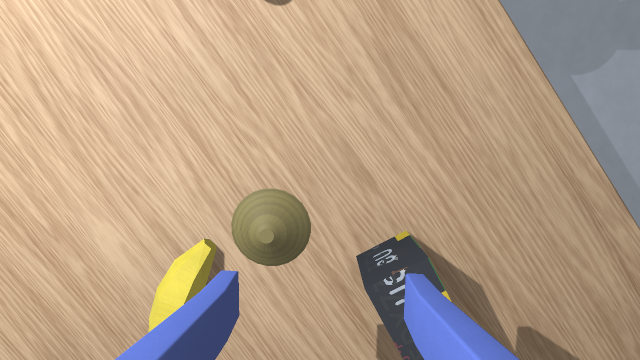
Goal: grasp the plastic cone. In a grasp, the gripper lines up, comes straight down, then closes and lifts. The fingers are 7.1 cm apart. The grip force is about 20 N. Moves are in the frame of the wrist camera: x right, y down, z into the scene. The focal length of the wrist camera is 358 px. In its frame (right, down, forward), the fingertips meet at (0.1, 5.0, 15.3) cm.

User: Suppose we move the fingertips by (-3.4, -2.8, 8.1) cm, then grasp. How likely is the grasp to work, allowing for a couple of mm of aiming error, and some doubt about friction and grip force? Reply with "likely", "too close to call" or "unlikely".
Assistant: unlikely

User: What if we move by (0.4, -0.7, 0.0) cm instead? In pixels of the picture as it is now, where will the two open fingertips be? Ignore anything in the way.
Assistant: (248, 277) and (413, 280)

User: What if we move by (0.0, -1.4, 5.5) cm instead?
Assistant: (260, 239) and (382, 241)

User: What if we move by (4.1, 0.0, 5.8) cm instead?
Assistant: (330, 262) and (450, 264)

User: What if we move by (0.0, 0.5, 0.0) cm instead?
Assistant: (238, 305) and (404, 308)

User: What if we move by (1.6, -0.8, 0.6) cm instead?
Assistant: (278, 272) and (437, 274)

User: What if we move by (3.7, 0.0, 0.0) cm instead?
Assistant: (324, 294) and (491, 296)

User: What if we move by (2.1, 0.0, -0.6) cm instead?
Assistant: (286, 299) and (459, 301)
